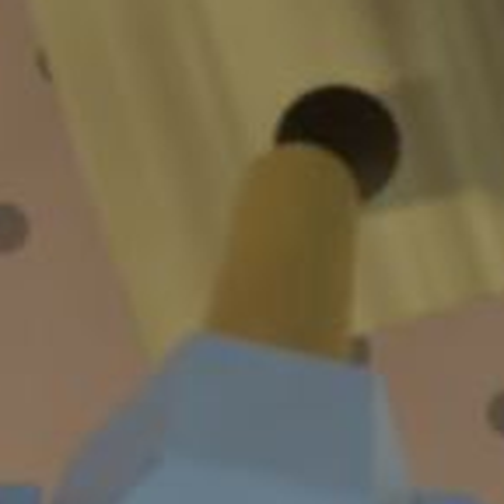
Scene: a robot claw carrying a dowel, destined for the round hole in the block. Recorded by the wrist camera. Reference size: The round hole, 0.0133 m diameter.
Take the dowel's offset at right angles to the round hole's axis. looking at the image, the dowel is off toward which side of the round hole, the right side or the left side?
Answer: the left side

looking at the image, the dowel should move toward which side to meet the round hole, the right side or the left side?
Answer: the right side

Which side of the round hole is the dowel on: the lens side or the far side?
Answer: the far side

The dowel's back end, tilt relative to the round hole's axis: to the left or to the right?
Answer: Left

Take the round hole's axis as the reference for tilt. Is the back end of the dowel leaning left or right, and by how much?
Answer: Left, 2°

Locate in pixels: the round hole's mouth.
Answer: (337, 146)

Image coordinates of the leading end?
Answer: (297, 204)

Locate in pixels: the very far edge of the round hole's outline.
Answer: (336, 208)

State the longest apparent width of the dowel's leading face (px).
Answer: 124 px

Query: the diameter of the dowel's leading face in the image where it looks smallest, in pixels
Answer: 119 px

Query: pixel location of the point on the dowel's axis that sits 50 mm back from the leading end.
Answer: (264, 407)

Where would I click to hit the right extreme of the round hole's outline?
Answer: (401, 147)

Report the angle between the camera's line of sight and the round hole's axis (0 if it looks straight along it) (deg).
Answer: 16°

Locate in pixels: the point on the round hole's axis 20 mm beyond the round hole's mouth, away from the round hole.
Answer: (338, 205)

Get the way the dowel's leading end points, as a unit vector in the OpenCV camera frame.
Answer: [0.03, -0.15, 0.99]

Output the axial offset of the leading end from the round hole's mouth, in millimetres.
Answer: 11.1 mm

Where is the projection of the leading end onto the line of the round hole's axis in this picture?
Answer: (337, 178)

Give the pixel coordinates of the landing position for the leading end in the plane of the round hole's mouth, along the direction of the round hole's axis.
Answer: (298, 171)

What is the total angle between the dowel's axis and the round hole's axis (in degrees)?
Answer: 2°

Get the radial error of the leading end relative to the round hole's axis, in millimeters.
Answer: 4.8 mm
